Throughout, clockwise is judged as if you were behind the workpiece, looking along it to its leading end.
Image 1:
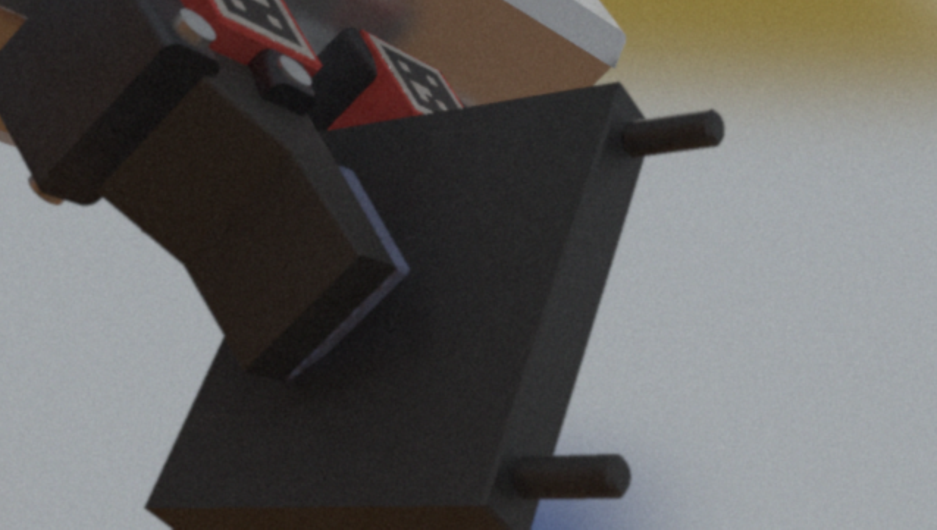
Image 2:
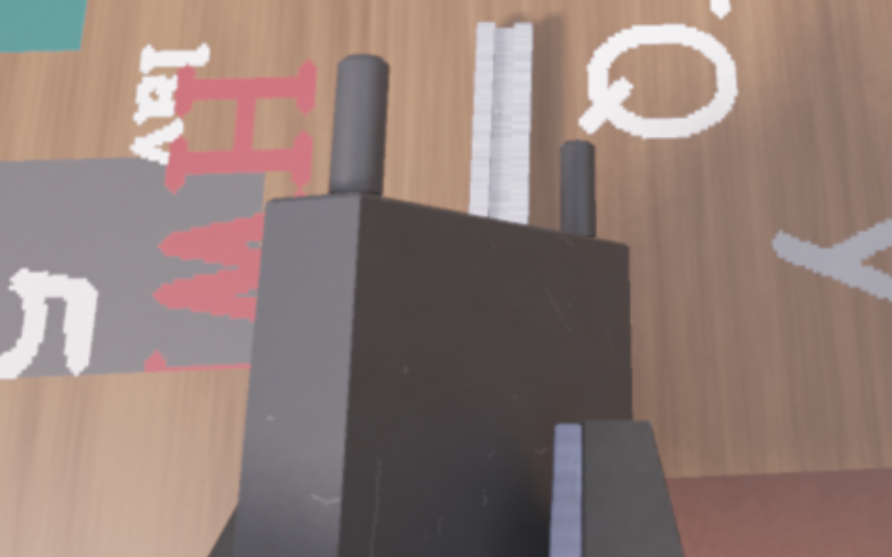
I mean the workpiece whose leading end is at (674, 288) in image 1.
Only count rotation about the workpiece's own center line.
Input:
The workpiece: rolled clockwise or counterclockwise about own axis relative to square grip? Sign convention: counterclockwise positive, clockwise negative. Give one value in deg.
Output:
23
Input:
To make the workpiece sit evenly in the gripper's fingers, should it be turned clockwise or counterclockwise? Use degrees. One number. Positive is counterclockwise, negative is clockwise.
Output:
-23
